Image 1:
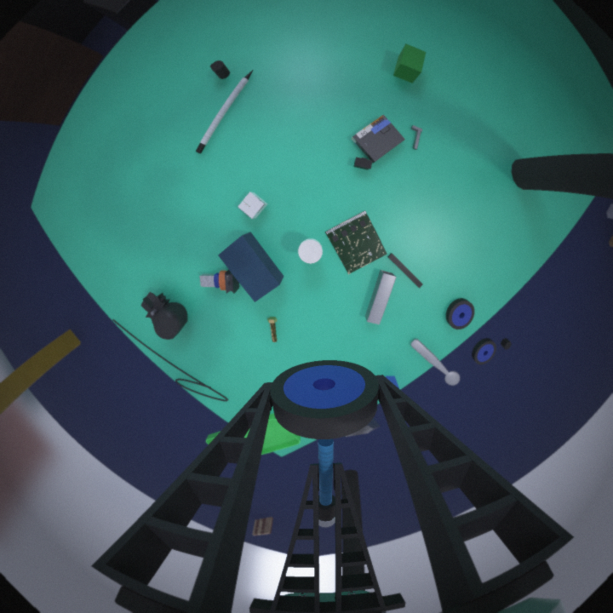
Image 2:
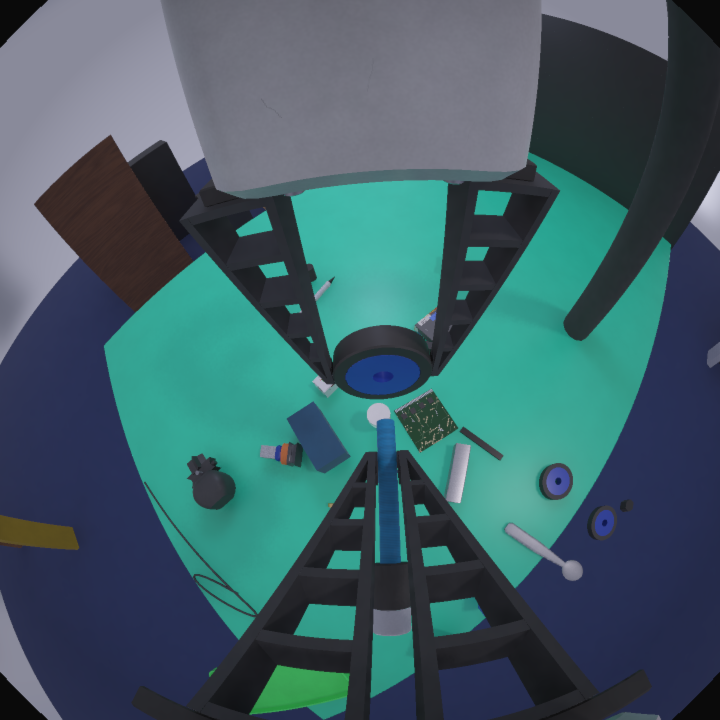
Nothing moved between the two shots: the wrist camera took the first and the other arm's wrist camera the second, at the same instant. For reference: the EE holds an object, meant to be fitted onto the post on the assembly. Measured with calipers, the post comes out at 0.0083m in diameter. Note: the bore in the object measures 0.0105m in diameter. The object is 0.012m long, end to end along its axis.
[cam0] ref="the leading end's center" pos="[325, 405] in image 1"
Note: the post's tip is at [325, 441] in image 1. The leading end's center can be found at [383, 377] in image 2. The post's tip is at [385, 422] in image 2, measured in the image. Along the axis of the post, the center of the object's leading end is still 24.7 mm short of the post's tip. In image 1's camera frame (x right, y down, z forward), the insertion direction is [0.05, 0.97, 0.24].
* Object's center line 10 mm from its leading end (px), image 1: [324, 388]
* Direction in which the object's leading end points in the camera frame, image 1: [0.08, 0.97, 0.24]
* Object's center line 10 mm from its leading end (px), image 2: [381, 360]
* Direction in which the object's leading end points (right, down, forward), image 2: [0.04, 0.82, -0.57]
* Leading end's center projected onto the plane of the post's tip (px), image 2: [385, 422]
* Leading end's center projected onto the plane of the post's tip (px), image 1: [325, 440]
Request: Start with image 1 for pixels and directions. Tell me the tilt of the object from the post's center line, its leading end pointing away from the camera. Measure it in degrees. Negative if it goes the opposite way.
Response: 0.3
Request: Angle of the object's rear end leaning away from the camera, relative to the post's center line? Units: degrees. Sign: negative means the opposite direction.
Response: -0.3
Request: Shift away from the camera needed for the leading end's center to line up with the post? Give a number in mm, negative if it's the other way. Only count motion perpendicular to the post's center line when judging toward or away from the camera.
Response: 0
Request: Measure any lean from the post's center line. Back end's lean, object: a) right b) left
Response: b
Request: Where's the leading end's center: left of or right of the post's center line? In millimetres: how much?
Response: 0 mm
